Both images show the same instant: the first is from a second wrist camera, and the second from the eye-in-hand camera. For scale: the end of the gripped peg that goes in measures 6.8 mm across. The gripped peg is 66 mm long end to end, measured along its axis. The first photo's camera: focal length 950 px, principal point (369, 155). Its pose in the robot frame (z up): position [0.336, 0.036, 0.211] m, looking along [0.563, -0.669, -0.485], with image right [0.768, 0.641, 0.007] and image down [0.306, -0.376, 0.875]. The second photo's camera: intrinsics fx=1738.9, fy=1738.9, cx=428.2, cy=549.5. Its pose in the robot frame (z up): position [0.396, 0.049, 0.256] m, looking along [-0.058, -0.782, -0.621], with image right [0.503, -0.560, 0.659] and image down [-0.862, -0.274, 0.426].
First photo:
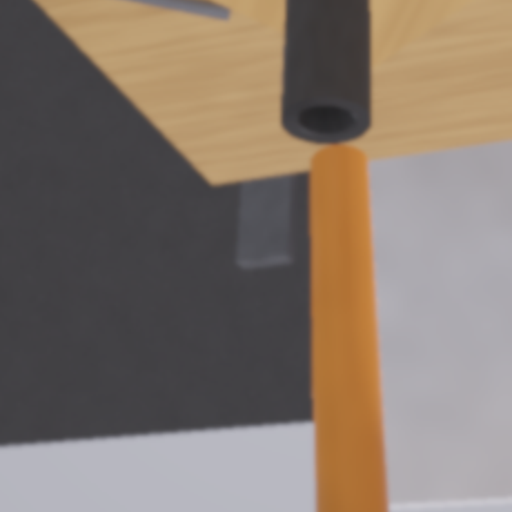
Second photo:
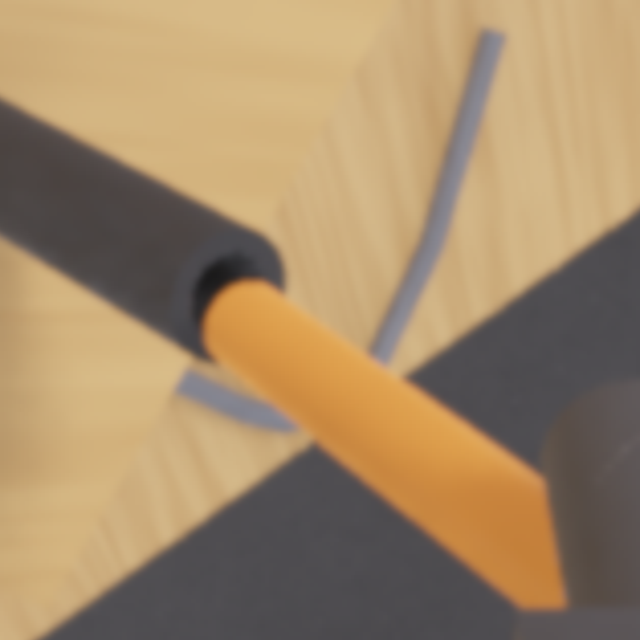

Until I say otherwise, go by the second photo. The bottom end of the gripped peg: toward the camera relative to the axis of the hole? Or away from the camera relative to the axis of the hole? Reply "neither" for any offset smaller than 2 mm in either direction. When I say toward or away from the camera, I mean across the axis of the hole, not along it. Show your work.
The second photo: tip at (246, 325), hole at (230, 296)
The first photo: tip at (339, 162), hole at (326, 122)
Let g be the gap along the axis, d the offset away from the second photo's camera, and s the offset downward in the second photo
s ≈ 1.3 mm
In the second photo it looks 2.1 mm out along the axis: 0.67 g + 0.75 d - 0.01 s = 2.1
In the first photo it looks 1.6 mm across the axis (right is positive): -0.6 d - 0.8 s = 1.6
Solving: g = 8.1 mm, d = -4.4 mm
So: Toward
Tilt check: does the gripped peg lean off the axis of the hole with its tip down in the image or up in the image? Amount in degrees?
4° up
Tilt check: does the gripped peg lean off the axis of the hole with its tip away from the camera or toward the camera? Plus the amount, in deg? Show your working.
Tip at (246, 325)
30 mm back along its center line: (462, 489)
If it were straight, that would be at (520, 484)
The difference has a component of 42.9 px toward the camera
At about 9.55 px/mm, that's 42.9 / 9.55 = 4.5 mm
Its rear end leans asin(4.5 / 30) = 9° that way, so its tip points away from the camera
So: 9° away
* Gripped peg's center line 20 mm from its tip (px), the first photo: (344, 314)
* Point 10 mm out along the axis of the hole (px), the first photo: (324, 193)
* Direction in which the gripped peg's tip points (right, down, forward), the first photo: [-0.05, -0.79, 0.62]
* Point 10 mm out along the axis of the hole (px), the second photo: (306, 340)
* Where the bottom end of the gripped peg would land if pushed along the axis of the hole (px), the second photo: (184, 289)
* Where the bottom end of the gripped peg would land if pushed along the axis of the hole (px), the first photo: (339, 103)
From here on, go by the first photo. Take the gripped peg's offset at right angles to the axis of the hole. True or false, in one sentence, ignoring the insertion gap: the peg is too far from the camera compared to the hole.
False, it is not too far from the camera.
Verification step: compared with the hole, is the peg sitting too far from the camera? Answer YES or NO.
NO
